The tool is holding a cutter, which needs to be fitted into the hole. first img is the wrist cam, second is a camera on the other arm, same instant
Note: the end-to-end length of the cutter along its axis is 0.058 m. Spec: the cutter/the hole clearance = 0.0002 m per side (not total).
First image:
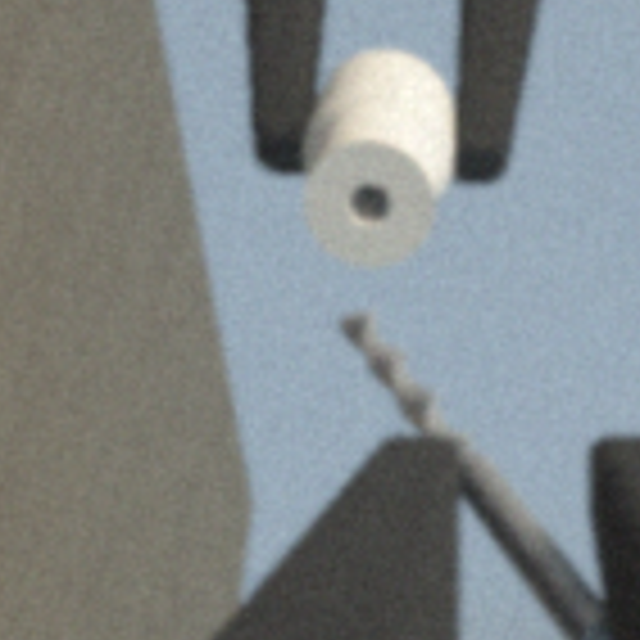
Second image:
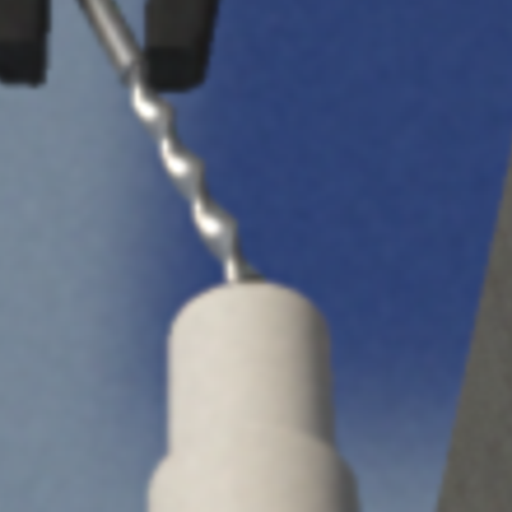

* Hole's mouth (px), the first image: (369, 204)
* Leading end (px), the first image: (356, 320)
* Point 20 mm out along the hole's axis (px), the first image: (357, 272)
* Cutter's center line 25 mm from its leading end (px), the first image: (441, 432)
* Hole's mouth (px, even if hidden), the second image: (249, 341)
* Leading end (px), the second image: (248, 282)
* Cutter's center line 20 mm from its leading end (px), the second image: (176, 149)
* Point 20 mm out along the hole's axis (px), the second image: (245, 181)
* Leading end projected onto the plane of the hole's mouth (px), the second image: (251, 398)
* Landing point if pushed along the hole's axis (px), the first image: (365, 269)
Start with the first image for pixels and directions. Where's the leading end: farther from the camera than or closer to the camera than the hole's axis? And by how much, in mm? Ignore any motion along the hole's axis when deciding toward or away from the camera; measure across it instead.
6.9 mm farther
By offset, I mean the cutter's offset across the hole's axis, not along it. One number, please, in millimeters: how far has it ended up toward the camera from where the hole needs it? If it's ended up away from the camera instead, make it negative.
-6.9 mm
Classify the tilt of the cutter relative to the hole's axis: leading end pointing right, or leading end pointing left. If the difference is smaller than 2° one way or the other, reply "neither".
Left
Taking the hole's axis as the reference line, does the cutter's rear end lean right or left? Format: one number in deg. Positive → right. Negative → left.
19.5
